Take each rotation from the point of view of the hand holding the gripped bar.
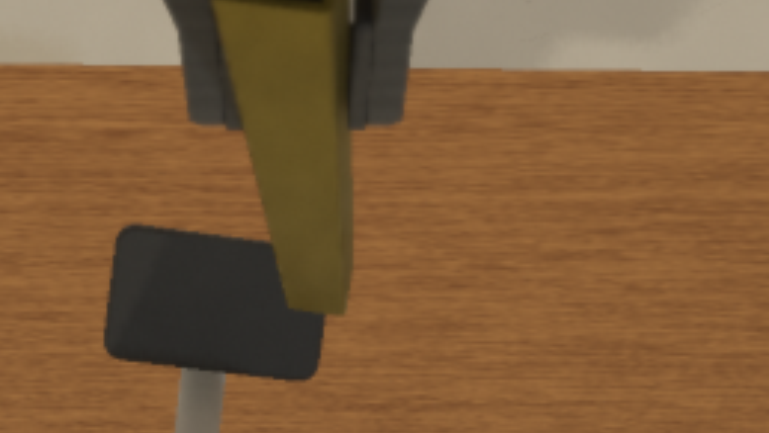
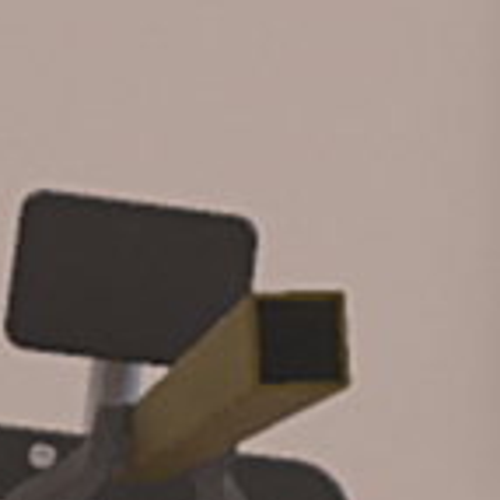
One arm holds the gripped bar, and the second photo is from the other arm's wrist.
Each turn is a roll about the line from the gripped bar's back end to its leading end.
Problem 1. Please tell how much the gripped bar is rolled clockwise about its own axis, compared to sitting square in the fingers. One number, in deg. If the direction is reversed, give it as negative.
9
